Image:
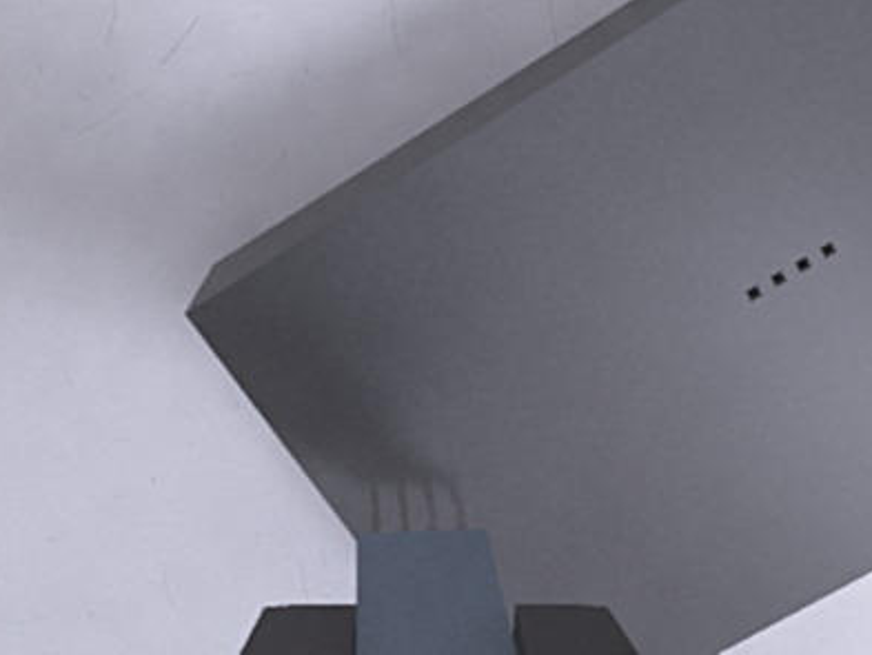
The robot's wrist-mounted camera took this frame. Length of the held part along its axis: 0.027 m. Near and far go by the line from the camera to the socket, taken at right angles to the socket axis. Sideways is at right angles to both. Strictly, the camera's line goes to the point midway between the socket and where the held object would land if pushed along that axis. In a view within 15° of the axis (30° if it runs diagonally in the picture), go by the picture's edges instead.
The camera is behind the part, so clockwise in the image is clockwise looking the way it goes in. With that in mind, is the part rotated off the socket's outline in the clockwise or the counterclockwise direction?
It's rotated off in the clockwise direction.

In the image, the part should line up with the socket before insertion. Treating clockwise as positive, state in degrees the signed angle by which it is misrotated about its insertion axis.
+33°

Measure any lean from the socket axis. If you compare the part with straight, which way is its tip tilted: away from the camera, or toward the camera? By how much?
Toward the camera, 2 degrees

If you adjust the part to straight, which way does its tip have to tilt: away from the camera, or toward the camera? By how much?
Away from the camera, 2 degrees

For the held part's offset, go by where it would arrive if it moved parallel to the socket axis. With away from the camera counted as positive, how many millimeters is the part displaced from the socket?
3 mm

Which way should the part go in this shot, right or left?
It should go right.

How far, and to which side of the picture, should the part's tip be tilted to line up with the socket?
2° to the right
